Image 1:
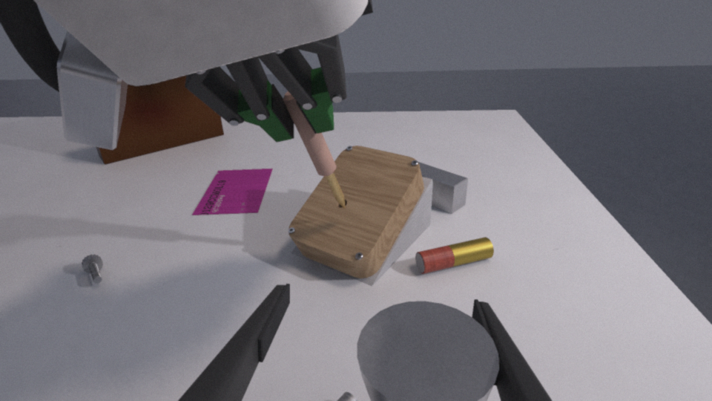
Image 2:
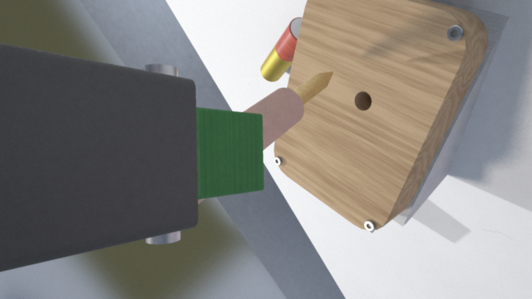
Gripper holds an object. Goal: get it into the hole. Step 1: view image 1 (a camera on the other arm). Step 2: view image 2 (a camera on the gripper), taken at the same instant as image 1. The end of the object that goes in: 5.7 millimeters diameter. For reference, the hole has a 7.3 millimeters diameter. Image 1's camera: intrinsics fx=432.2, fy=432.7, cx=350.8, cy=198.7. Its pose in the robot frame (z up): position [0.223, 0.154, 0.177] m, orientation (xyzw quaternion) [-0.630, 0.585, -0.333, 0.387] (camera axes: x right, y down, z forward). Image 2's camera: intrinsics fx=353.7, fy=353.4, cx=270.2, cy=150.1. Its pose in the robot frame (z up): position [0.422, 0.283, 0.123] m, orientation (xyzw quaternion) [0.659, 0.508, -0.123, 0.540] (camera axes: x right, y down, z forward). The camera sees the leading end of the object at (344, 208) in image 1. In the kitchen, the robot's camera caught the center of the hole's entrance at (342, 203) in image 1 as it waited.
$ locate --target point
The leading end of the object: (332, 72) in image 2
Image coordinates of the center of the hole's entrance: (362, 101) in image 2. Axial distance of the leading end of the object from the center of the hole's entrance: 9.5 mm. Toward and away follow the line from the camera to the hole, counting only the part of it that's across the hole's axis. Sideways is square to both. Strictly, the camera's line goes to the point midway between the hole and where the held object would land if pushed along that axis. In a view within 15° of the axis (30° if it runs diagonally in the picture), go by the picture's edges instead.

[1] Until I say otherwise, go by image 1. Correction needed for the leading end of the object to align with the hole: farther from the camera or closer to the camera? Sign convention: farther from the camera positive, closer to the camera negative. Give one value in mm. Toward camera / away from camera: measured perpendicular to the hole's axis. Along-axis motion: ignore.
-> 13.4
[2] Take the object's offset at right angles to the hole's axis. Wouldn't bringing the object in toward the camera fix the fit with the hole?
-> No
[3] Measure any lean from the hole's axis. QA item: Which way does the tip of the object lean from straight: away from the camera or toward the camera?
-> The tip leans 16° toward the camera.
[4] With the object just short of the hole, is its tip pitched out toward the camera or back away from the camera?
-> Out toward the camera
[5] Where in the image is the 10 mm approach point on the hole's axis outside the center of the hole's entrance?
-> (337, 194)
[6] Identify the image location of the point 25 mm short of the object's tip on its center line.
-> (330, 176)
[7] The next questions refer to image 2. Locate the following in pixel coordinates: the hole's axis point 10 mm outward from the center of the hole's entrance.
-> (348, 105)
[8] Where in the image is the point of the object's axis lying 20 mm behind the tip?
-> (304, 93)
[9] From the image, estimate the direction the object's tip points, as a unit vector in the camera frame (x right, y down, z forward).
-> [0.57, -0.48, 0.66]
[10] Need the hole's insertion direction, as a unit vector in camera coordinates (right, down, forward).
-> [0.70, -0.25, 0.67]
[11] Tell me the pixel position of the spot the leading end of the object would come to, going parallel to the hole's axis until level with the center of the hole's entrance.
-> (346, 70)
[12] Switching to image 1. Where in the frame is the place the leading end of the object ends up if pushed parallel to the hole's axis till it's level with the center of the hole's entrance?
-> (348, 217)
